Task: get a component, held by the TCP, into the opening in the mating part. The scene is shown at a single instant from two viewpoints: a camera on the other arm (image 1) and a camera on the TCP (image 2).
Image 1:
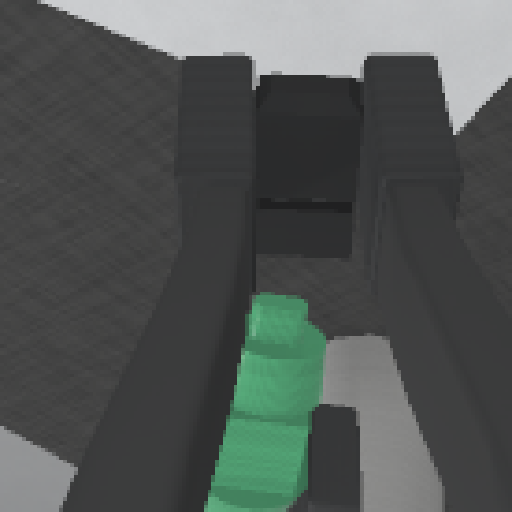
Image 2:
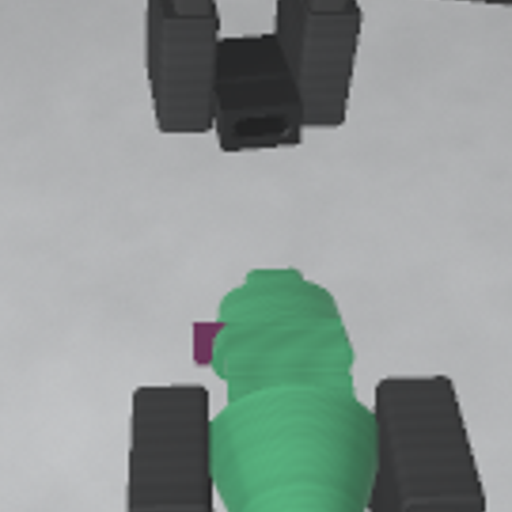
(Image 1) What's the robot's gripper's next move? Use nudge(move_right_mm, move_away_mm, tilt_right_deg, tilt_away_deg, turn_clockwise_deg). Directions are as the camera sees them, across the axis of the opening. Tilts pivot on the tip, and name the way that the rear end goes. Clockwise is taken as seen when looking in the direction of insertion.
nudge(2.4, -9.7, 7, 4, 0)

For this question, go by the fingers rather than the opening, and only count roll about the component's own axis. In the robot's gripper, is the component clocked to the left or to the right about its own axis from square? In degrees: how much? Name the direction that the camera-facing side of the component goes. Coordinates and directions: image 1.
0°

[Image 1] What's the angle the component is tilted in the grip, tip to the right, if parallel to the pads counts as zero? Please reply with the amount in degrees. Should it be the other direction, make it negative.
0

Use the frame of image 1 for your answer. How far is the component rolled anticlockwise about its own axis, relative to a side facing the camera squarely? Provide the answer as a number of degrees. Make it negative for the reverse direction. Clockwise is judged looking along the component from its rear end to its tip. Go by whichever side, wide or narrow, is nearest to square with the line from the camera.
-7
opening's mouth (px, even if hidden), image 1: (302, 236)
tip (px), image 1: (281, 302)
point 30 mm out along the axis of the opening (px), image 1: (294, 388)
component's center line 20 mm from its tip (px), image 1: (262, 395)
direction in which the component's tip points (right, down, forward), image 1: [0.13, -0.85, -0.52]
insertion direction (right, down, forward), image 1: [0.00, -0.82, -0.57]
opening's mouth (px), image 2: (262, 128)
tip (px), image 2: (273, 277)
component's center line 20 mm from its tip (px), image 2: (283, 368)
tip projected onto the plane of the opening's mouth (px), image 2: (246, 184)
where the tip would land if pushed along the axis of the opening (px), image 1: (285, 183)

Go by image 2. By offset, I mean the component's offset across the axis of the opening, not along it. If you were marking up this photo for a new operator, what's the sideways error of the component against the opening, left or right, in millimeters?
Left, 4.8 mm

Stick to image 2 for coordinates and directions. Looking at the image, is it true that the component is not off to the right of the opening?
Yes
